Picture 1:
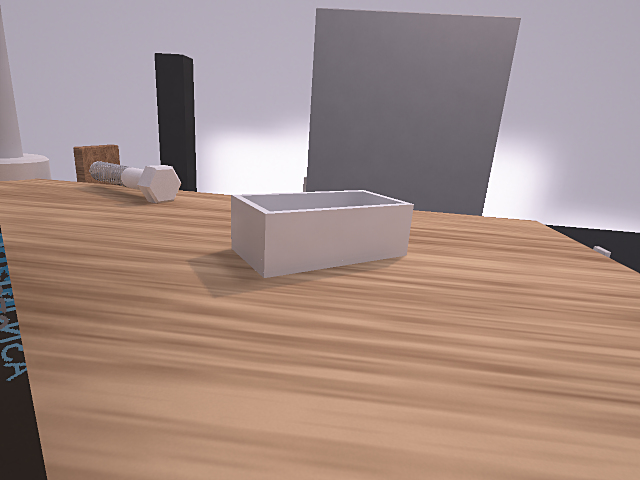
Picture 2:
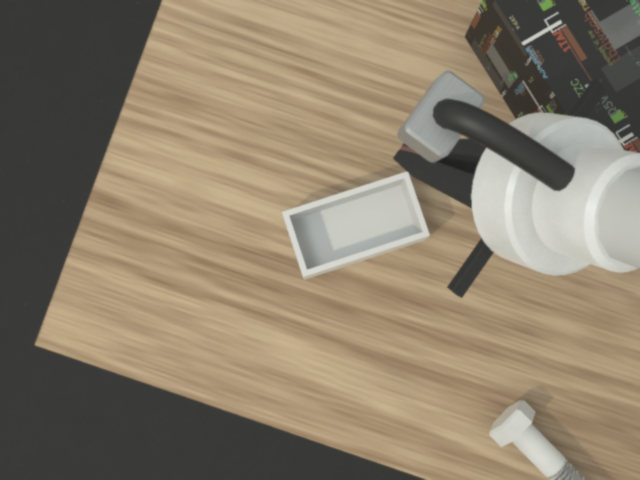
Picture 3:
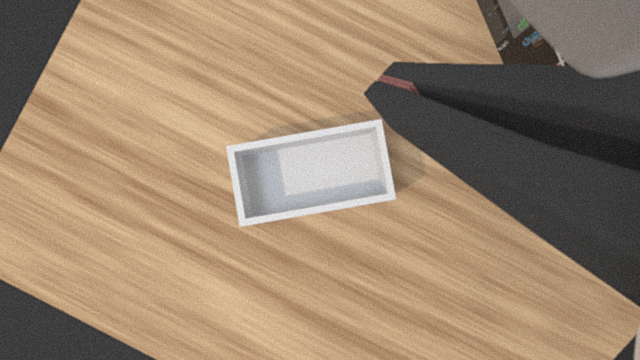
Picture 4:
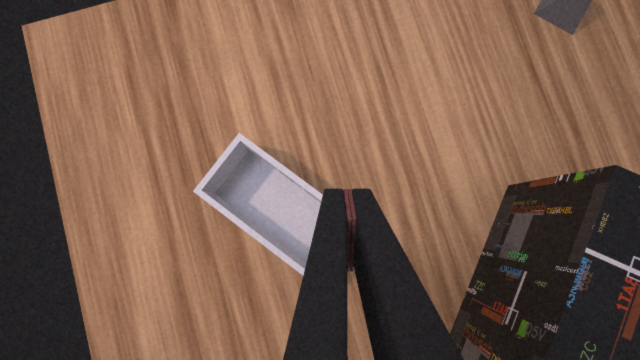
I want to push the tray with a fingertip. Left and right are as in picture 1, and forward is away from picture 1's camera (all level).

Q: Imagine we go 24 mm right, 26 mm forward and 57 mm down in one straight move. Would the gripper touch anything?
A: No
